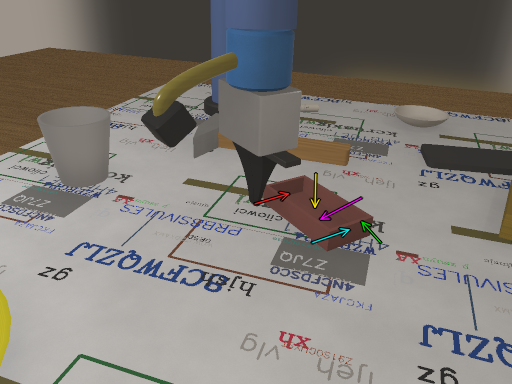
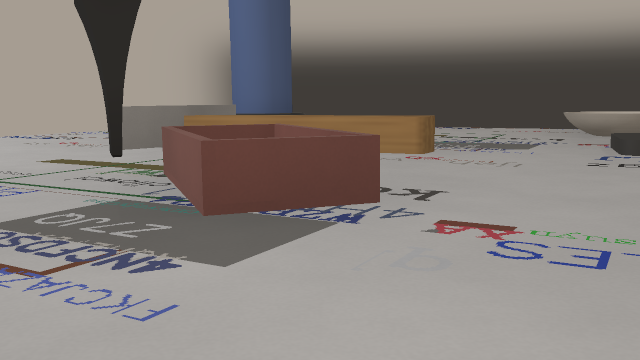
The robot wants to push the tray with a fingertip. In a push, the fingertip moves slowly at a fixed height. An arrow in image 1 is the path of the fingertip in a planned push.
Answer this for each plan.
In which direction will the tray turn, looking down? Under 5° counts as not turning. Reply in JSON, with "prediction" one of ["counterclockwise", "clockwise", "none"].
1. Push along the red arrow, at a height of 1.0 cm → {"prediction": "clockwise"}
